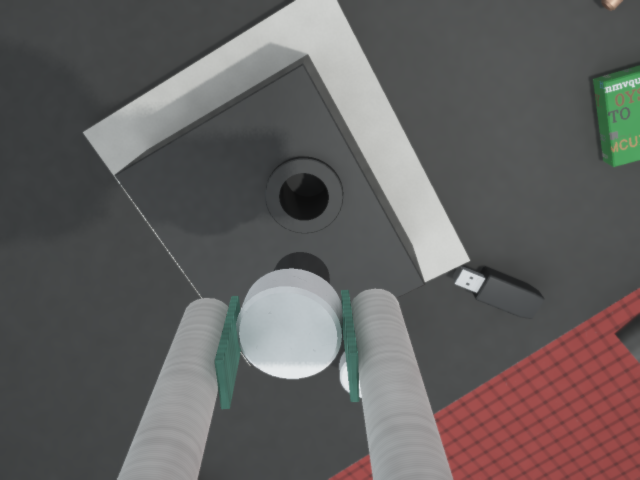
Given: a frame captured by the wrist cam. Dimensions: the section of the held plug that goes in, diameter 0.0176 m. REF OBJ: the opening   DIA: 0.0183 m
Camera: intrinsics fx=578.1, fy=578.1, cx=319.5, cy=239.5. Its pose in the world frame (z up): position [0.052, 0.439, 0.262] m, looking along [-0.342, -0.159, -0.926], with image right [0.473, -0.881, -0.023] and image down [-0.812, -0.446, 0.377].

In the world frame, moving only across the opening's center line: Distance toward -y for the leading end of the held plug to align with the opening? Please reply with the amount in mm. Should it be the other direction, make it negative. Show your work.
Move to the right ≈ -2.7 mm, along [0.35, -0.94, 0.00]
Move away from the viewer ≈ -4.3 mm, along [-0.94, -0.35, 0.00]
y: -2.7 × -0.94 + -4.3 × -0.35 = 4.0 mm
Final answer: -4.0
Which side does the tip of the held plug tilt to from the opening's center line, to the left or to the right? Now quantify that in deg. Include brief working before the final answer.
Tip at (301, 277)
30 mm back along its center line: (288, 335)
If it were straight, that would be at (294, 335)
The difference has a component of 6.3 px to the left
At about 4.37 px/mm, that's 6.3 / 4.37 = 1.4 mm
Its tail end leans asin(1.4 / 30) = 3° that way, so its tip points to the right
Final answer: Right, 3°
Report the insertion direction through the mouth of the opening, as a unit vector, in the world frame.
[0.00, 0.00, -1.00]
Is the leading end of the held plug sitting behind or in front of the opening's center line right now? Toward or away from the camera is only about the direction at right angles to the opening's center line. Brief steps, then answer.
Tip at (301, 277), opening at (304, 197)
Gap along the axis ≈ 58.0 mm
Pushed straight in, it lands at (309, 209)
Its miss has a component of 11.1 px away from the viewer
Scale that way ≈ 2.58 px/mm
Offset = 11.1 / 2.58 = 4.3 mm
Final answer: Behind
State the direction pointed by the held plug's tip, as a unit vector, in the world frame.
[0.03, -0.04, -1.00]
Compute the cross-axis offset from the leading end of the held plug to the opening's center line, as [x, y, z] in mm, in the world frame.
[3.1, 4.0, 0.0]
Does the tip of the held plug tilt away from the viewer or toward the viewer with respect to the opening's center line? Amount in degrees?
Toward, 1°
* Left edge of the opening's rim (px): (279, 193)
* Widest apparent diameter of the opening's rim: 50 px
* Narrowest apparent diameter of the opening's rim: 47 px
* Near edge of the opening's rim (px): (307, 173)
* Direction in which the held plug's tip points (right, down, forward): [0.07, -0.38, 0.92]
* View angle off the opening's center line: 18°
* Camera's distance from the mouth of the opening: 21.3 cm
